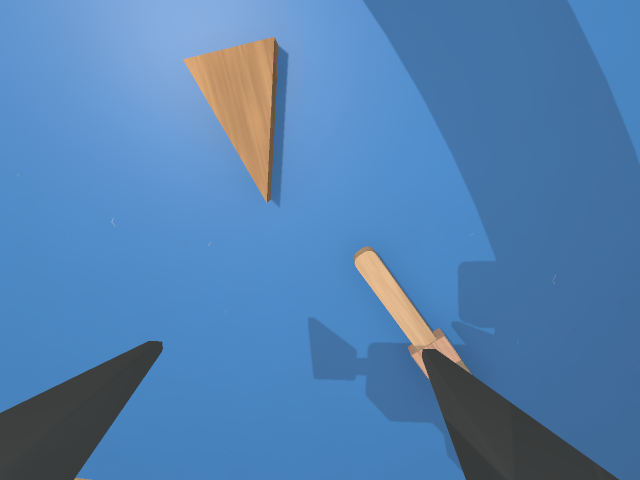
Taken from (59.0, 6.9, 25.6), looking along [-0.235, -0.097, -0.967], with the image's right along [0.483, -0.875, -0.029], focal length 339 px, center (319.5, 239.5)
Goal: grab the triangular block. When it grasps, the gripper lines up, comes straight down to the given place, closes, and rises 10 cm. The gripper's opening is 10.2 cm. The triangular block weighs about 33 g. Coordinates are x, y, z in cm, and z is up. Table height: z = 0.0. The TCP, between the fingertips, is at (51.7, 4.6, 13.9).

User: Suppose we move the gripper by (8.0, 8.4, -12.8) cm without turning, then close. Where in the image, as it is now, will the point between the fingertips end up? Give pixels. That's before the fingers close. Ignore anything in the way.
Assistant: (258, 97)

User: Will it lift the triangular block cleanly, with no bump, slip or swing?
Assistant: Yes

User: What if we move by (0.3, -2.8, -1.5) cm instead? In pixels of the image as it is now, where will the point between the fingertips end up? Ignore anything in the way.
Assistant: (353, 353)

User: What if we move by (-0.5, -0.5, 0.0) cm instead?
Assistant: (295, 363)

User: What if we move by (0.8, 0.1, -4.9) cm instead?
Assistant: (306, 285)

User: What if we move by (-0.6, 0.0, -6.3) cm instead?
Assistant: (298, 295)
